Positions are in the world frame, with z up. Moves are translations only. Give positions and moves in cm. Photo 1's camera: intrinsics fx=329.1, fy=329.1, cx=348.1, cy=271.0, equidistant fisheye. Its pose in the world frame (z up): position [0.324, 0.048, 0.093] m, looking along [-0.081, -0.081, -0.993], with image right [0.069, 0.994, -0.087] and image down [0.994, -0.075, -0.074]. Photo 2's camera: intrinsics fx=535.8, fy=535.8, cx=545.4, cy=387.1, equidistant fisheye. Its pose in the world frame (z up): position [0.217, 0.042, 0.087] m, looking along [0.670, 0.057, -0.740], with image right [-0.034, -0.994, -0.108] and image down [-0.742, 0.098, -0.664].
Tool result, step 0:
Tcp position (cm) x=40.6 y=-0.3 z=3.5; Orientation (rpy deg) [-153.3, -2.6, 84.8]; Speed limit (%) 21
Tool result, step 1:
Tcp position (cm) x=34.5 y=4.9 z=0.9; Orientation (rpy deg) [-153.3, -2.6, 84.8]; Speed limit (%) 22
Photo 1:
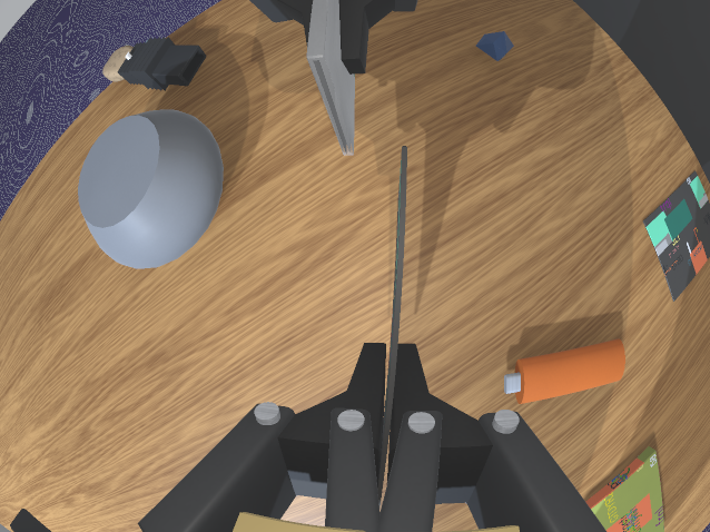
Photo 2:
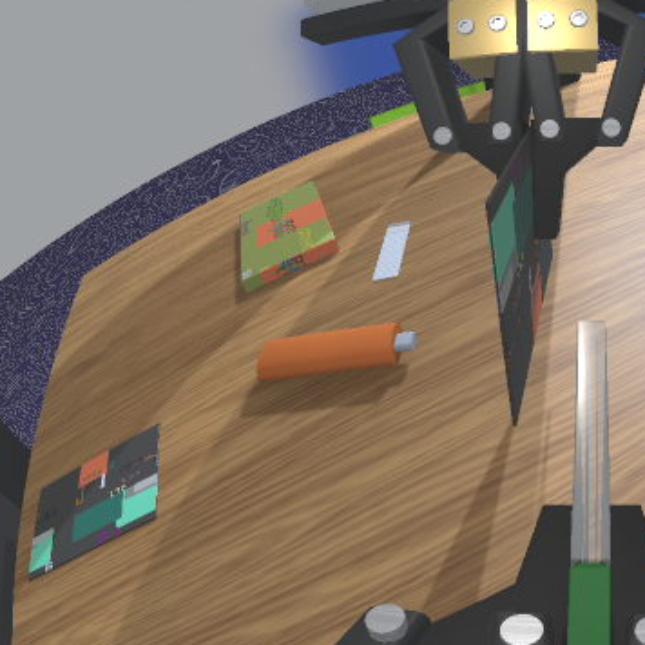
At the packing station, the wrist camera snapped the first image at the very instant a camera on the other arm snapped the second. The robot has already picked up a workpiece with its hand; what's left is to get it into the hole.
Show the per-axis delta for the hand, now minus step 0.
x=-6.1 y=5.2 z=-2.6

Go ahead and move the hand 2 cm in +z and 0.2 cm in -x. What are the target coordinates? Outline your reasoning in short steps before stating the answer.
Now at x=34.5 y=4.9 z=0.9
Move by x=-0.2 y=0.0 z=2.0
x: 34.5 - 0.2 = 34.3
y: 4.9 + 0.0 = 4.9
z: 0.9 + 2.0 = 2.9
Final answer: x=34.3 y=4.9 z=2.9

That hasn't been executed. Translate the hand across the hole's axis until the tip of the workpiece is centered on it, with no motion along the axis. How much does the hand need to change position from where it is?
x=-0.2 y=-1.7 z=-0.8
